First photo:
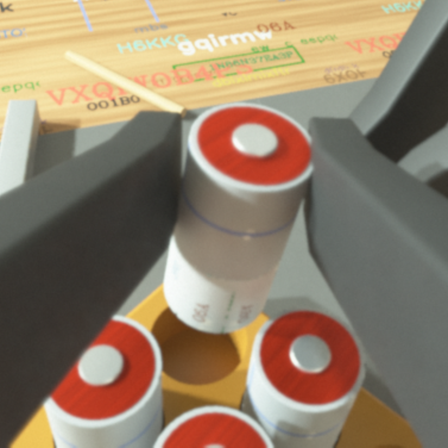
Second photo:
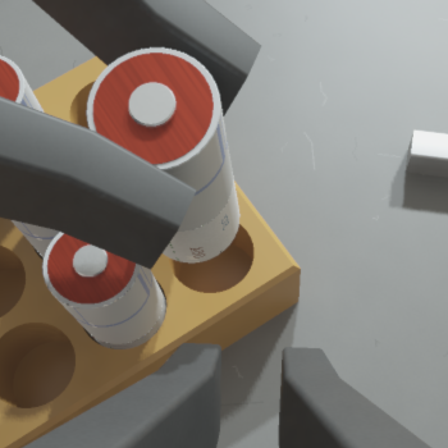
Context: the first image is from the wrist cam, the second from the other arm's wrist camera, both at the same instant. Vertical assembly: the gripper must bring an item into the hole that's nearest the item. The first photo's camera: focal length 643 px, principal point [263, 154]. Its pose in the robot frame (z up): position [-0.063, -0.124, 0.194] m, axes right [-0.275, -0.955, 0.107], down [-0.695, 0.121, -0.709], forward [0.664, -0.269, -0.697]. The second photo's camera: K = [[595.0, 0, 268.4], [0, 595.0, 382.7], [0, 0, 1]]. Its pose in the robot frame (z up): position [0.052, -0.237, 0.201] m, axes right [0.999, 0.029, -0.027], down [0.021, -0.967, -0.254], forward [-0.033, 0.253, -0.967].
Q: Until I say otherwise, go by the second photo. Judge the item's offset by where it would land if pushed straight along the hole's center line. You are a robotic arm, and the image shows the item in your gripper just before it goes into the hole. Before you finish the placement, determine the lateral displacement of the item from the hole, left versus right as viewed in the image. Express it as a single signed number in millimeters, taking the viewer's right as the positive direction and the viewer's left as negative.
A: -3 mm
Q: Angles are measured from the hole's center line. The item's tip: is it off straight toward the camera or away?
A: Away, by 6°.
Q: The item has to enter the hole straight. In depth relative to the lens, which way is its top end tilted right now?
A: Toward the lens
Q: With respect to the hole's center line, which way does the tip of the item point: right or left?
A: Right
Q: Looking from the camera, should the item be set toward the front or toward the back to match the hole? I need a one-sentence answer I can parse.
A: It should be set toward the back.
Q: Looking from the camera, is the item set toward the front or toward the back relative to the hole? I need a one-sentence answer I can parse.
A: It is set toward the front.
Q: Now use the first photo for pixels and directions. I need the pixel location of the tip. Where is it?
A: [215, 288]
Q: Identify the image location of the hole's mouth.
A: [198, 338]
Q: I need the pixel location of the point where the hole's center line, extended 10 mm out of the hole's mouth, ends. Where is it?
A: [200, 319]
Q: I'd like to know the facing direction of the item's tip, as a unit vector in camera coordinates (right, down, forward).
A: [-0.21, 0.72, 0.66]
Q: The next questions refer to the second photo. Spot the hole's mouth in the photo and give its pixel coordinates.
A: [211, 253]
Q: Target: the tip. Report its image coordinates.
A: [192, 218]
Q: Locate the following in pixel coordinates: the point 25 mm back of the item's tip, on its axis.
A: [176, 172]
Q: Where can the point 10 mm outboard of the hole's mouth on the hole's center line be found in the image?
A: [207, 238]
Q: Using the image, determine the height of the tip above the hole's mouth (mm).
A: 27
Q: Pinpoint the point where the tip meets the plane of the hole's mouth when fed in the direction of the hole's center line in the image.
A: [205, 262]
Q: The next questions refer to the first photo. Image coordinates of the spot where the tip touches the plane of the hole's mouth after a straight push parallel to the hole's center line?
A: [210, 341]
